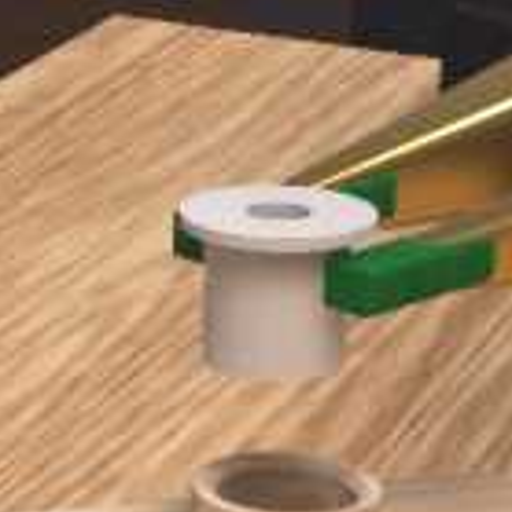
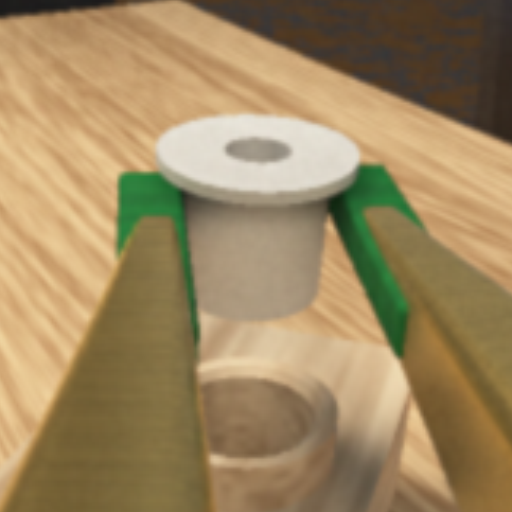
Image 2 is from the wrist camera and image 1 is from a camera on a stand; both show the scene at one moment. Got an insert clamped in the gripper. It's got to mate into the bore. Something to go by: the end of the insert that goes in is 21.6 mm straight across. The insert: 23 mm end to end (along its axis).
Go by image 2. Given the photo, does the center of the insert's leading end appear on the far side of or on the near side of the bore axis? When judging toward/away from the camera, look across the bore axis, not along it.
Far side
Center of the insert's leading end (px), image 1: x=274, y=358
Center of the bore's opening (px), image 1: x=286, y=485
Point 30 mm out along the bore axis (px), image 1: x=297, y=298
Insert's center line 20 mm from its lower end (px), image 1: x=278, y=229
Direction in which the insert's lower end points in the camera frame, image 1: [-0.04, 0.92, 0.39]
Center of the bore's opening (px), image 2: x=244, y=409
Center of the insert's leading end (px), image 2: x=247, y=284
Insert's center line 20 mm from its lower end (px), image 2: x=256, y=167
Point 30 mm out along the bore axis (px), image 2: x=254, y=250
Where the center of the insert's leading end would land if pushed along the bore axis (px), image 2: x=240, y=392
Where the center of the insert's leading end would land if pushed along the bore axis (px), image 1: x=267, y=491
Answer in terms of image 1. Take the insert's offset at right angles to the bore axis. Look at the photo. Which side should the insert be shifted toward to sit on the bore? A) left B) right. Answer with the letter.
B
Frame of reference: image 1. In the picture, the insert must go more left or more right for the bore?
More right
